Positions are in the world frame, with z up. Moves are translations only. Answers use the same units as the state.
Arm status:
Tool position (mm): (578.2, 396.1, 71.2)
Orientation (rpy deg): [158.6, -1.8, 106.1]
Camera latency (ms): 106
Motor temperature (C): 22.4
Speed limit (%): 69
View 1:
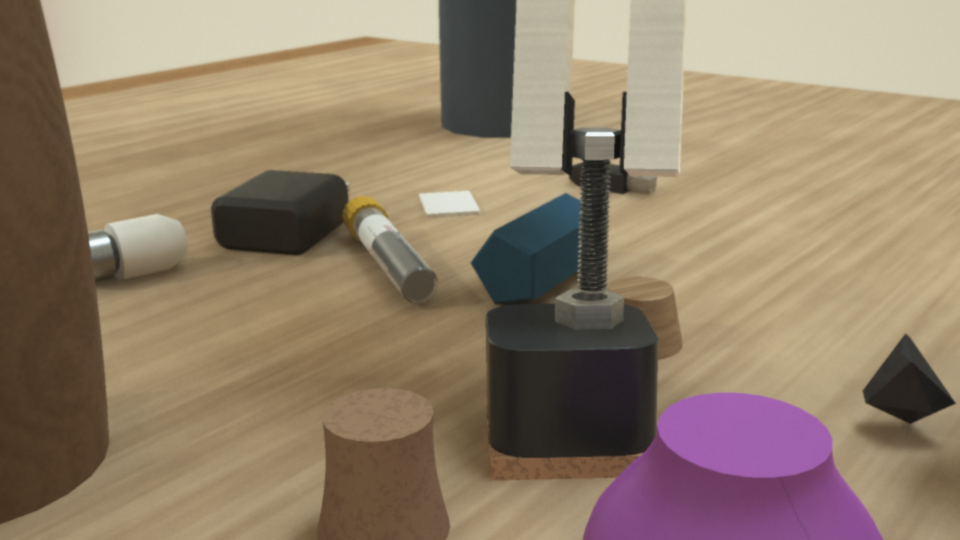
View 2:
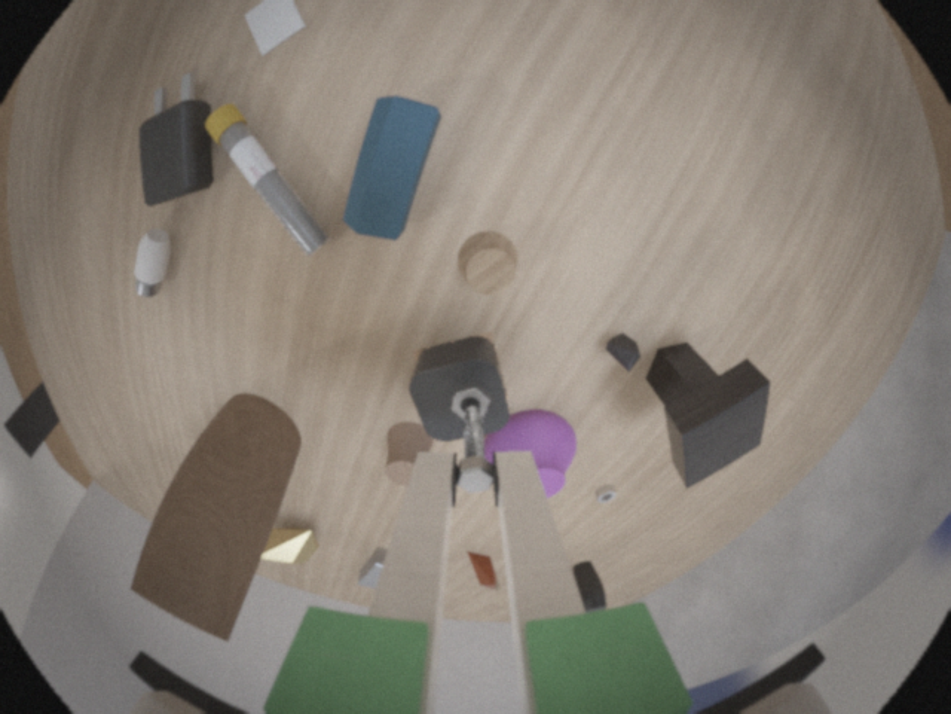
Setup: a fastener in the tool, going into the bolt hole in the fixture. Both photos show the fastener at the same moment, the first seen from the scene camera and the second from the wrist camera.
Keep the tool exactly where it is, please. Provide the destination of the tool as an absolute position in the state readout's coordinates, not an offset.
(578.2, 396.1, 71.2)
